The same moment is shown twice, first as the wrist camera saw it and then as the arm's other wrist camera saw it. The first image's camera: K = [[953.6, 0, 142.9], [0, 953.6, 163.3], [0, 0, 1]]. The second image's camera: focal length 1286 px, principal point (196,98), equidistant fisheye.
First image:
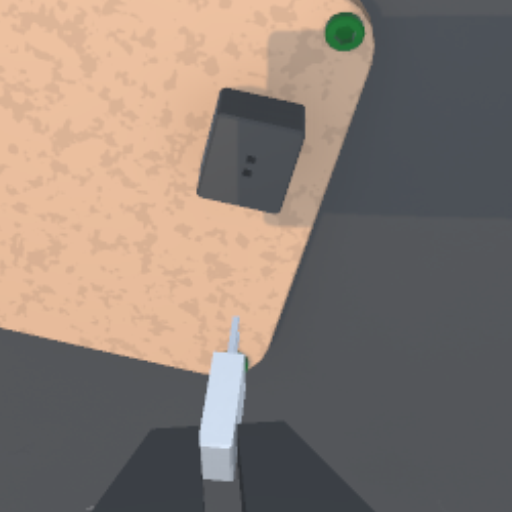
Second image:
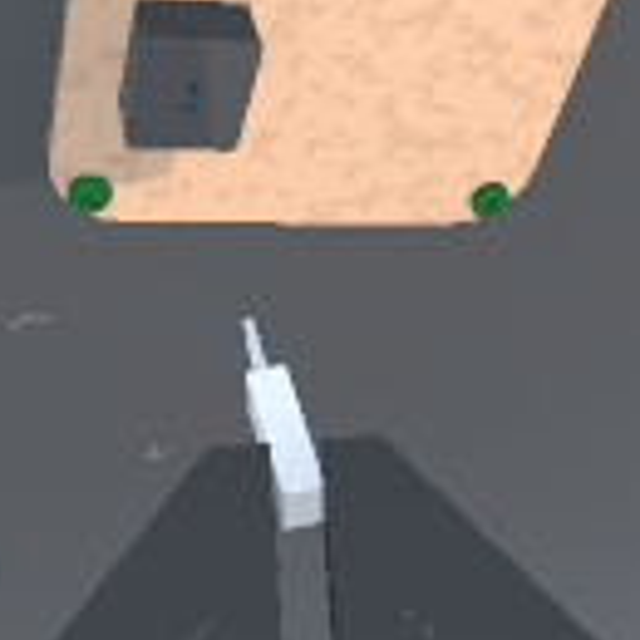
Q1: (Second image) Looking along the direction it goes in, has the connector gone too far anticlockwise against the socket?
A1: Yes
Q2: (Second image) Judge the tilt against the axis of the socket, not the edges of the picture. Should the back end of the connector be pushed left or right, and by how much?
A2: Left, 3°
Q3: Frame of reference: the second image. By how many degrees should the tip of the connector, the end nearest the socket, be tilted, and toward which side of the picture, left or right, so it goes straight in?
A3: 3° to the right
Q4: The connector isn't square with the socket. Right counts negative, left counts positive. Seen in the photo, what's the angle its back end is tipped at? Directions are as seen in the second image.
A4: -3°
